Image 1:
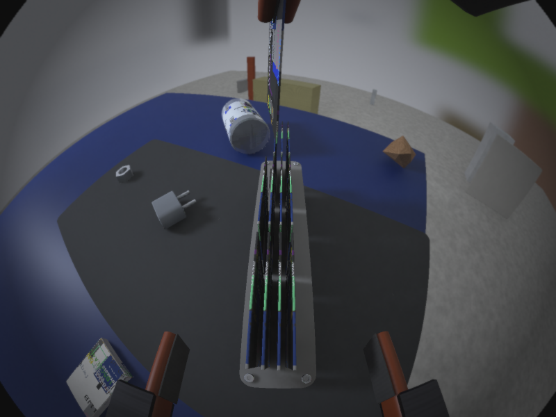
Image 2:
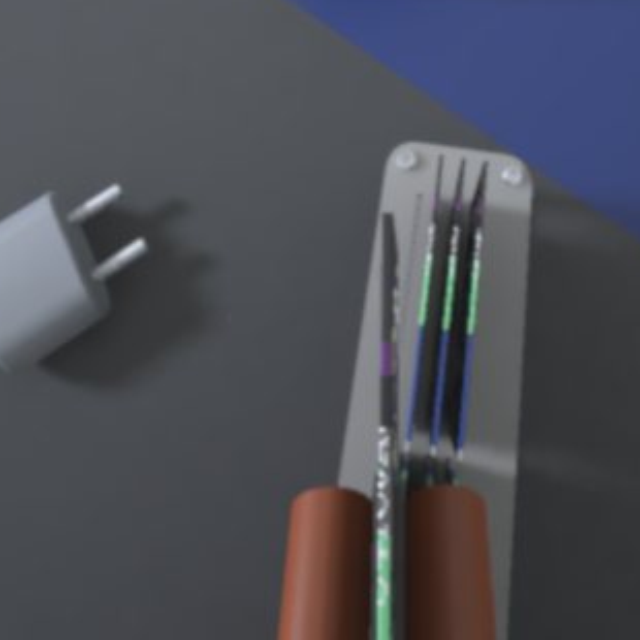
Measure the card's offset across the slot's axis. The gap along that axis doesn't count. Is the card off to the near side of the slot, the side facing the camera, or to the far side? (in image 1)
near
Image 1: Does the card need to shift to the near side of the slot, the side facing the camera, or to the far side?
far
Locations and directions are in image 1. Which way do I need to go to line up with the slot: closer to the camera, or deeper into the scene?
Deeper into the scene.
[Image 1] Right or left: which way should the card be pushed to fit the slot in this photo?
It should be pushed to the left.
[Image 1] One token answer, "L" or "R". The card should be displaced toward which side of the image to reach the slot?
L
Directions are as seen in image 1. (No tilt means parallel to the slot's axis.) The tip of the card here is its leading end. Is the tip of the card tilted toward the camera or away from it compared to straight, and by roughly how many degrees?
Away from the camera, 4°
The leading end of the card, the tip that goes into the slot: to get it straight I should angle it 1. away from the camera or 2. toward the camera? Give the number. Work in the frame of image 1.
2
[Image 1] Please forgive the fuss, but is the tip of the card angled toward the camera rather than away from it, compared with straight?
No
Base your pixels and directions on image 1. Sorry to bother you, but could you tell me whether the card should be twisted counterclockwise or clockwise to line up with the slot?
Clockwise
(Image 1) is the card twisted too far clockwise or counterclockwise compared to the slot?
counterclockwise
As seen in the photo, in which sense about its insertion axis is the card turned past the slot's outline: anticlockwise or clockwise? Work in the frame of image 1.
anticlockwise
